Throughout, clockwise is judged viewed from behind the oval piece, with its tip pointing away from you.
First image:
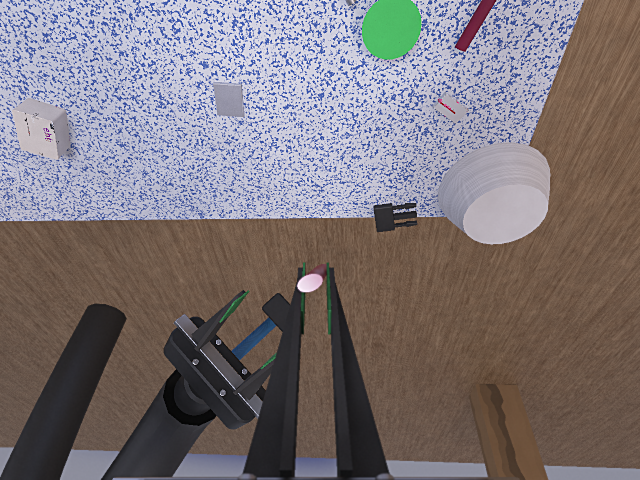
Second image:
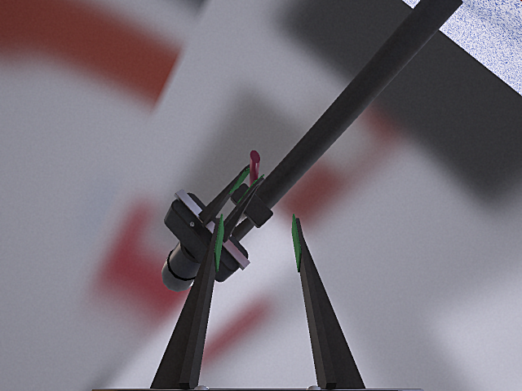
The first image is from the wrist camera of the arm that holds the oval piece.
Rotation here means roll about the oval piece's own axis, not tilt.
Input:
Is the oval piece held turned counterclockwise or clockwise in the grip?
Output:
Counterclockwise

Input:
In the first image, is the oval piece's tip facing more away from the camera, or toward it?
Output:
Away

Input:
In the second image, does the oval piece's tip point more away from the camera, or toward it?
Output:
Toward
